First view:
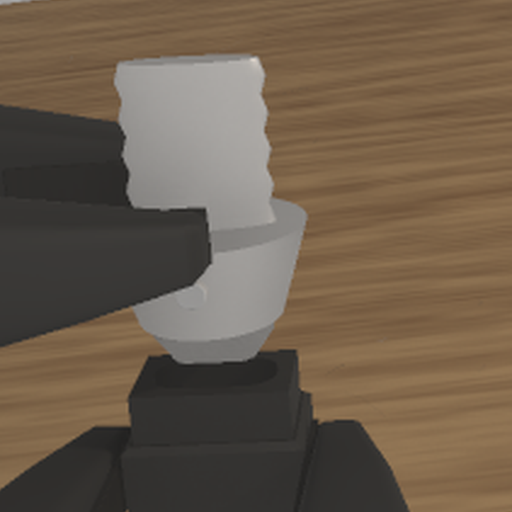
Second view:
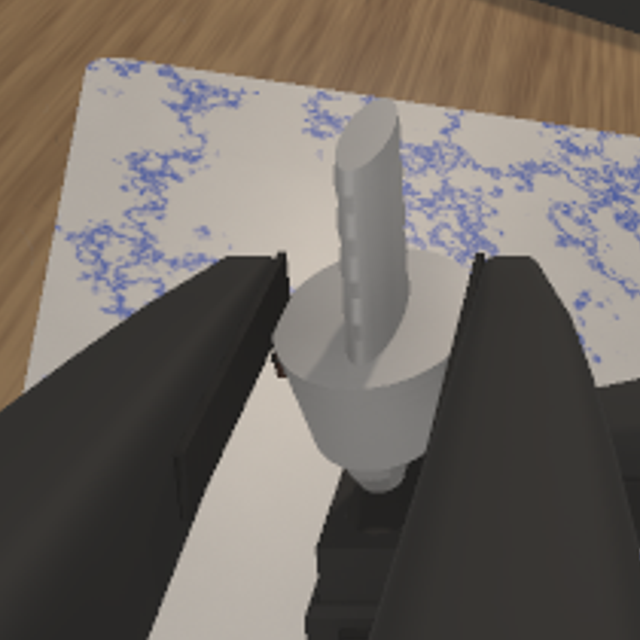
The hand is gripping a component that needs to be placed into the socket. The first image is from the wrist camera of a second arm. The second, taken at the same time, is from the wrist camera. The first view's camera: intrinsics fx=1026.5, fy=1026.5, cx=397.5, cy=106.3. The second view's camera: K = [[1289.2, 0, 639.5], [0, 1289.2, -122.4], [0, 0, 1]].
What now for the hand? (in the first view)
It's lined up and straight, so push it straight in.
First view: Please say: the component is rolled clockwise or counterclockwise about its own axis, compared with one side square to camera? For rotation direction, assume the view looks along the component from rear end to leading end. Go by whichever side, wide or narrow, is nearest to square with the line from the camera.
Clockwise
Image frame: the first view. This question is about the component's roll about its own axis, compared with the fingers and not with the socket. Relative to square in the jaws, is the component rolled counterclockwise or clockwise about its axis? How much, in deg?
0°
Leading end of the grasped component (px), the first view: [216, 354]
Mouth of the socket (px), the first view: [215, 372]
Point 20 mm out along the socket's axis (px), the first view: [203, 245]
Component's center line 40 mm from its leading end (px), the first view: [190, 87]
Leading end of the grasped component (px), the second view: [387, 457]
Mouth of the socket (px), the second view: [390, 479]
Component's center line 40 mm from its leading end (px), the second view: [369, 162]
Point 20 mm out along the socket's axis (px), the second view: [381, 337]
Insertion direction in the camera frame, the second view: [0.01, 0.97, 0.25]
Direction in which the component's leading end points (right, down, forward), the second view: [0.01, 0.97, 0.25]
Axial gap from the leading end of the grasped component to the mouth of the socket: 3 mm
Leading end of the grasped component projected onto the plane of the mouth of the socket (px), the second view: [389, 477]
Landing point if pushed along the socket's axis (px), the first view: [218, 372]
